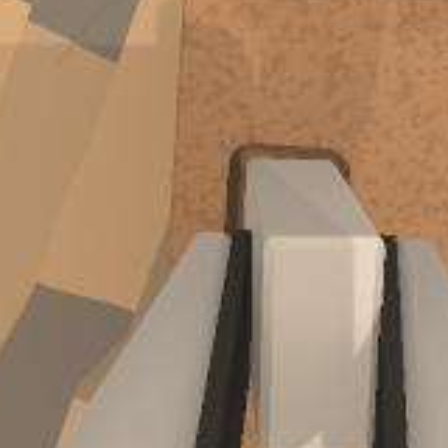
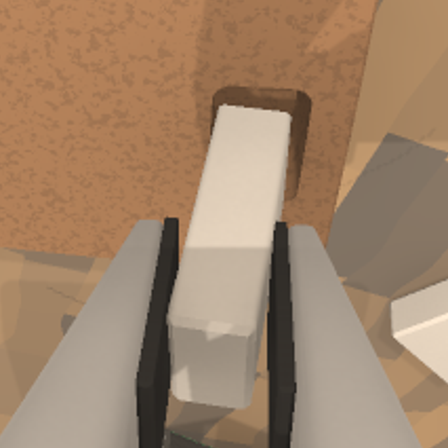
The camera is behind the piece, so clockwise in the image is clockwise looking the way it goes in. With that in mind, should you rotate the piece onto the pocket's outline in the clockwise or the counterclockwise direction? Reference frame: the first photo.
Rotate it in the clockwise direction.

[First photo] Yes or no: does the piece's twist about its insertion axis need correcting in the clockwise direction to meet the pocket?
Yes

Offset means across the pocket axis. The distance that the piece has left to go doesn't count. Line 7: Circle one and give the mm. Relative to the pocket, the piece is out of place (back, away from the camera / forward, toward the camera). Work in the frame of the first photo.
Forward, toward the camera, 0.6 mm

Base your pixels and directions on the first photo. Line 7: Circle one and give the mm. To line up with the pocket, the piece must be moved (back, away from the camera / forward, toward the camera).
Back, away from the camera, 0.6 mm

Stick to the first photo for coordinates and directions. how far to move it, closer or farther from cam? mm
farther, 0.6 mm

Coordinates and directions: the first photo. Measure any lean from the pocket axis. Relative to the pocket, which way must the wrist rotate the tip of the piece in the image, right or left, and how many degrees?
Right, 7 degrees

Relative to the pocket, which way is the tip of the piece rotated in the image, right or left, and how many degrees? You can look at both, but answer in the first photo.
Left, 7 degrees

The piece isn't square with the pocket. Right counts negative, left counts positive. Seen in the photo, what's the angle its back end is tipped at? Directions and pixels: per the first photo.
-7°
